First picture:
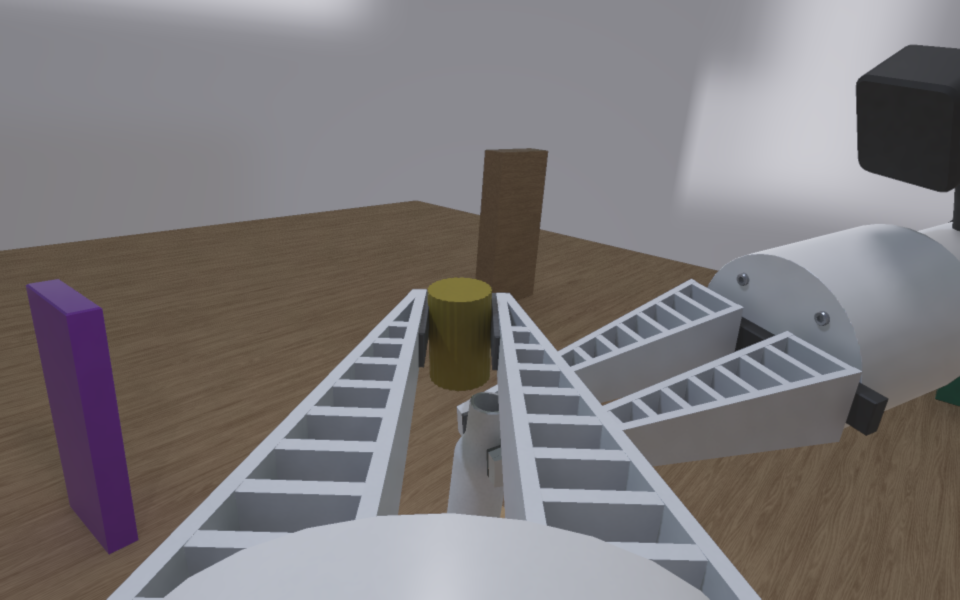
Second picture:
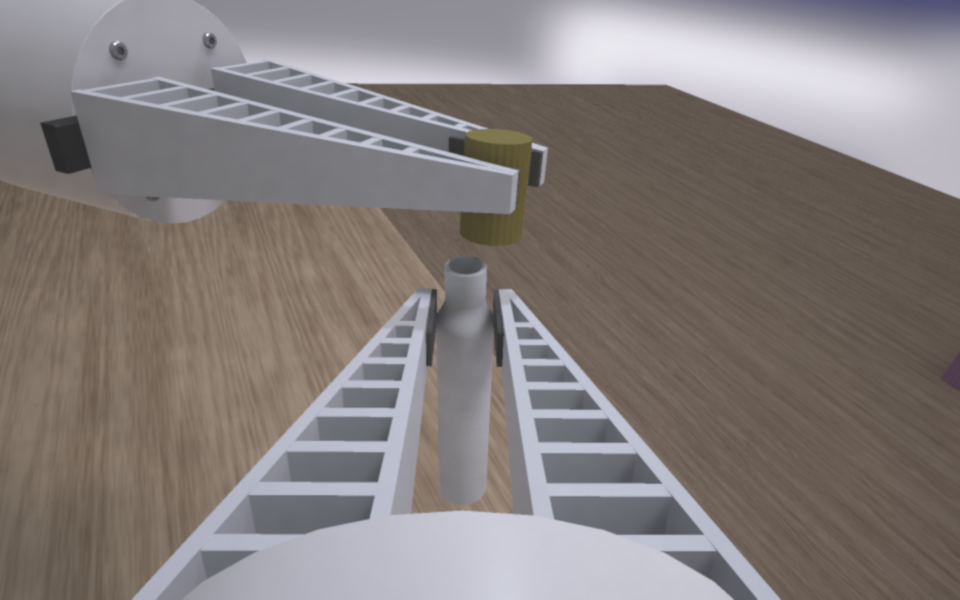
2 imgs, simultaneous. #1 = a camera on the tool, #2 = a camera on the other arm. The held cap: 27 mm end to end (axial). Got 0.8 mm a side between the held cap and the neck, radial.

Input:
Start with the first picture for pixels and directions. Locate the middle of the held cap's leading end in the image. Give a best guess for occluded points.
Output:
(459, 375)

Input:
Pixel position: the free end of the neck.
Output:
(489, 402)

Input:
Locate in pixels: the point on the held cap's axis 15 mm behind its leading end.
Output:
(459, 329)

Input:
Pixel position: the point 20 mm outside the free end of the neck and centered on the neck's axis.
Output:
(498, 342)

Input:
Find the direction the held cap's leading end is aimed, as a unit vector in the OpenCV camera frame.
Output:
[-0.01, 0.91, 0.41]

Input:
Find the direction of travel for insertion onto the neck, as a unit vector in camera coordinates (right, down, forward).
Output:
[-0.12, 0.91, 0.41]

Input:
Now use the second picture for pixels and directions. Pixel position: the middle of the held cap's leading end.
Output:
(490, 234)

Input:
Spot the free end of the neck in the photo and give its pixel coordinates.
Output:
(465, 265)

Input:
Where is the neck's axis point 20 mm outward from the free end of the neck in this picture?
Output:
(466, 198)

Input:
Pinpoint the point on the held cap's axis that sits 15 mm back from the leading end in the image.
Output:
(495, 181)

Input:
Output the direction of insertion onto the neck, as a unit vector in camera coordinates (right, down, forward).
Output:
[-0.03, 0.83, 0.55]

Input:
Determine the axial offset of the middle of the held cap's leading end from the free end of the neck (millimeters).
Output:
6.2

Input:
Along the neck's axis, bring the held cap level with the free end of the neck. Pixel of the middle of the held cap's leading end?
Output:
(489, 253)

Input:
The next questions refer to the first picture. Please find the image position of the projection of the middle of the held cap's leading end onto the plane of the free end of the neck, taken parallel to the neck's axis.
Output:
(457, 392)

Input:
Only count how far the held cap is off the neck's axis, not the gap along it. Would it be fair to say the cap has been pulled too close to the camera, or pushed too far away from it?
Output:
pushed

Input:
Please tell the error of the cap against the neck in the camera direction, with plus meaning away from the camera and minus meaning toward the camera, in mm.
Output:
+2.7 mm

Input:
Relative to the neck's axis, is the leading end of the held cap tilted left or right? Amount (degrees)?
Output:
6 degrees right

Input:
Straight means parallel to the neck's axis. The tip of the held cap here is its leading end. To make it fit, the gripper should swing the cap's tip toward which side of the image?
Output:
Left
